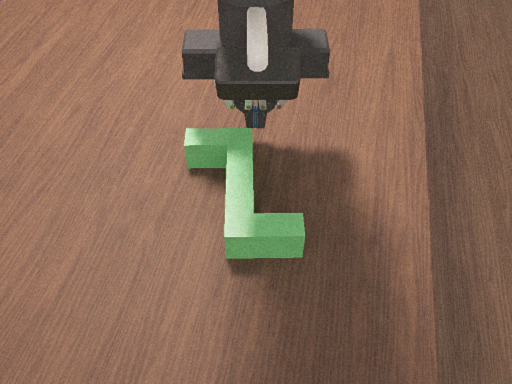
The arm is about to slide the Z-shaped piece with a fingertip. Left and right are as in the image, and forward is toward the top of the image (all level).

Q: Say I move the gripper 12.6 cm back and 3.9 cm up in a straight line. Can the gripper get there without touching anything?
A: No.
